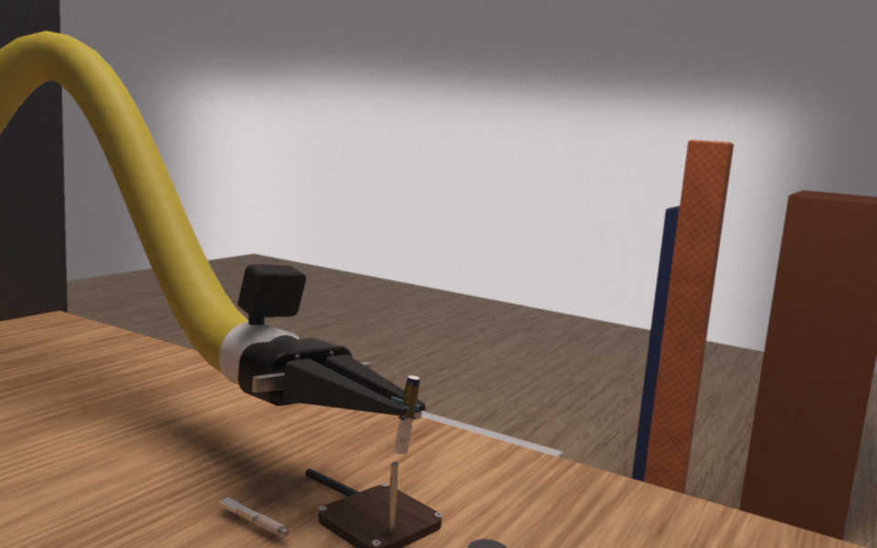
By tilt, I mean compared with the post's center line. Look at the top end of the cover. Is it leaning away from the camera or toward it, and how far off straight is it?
Away from the camera, 4 degrees
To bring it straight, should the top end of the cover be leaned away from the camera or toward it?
Lean it 4 degrees toward the camera.
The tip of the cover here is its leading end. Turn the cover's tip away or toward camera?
away
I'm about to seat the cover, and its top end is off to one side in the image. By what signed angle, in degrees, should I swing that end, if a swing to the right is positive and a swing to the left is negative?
-6°
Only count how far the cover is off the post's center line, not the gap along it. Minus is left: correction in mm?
-3.6 mm
